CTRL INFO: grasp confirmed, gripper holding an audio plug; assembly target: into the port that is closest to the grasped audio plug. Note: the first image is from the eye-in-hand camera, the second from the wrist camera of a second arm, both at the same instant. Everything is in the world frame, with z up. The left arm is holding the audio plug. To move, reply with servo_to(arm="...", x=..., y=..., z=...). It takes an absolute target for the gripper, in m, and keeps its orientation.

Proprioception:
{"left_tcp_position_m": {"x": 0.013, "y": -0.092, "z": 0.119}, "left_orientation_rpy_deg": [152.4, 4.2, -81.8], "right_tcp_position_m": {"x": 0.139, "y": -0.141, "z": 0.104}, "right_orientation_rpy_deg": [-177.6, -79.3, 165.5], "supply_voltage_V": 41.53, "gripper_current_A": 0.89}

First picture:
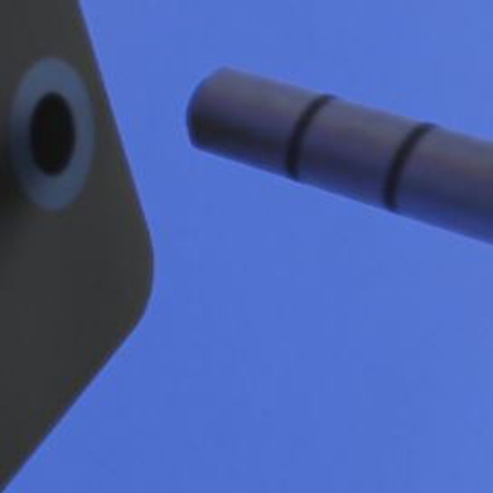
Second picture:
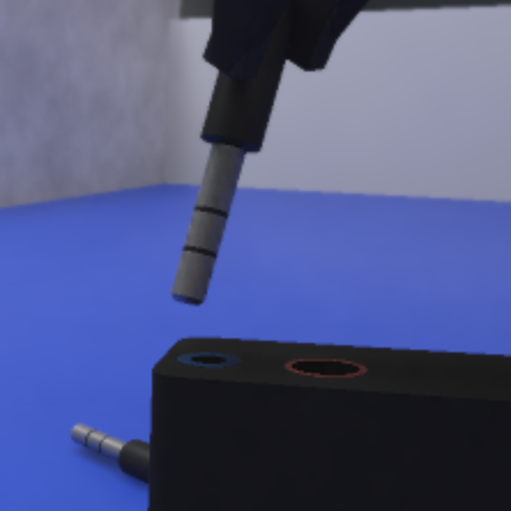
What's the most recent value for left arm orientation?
[152.4, 4.2, -81.8]
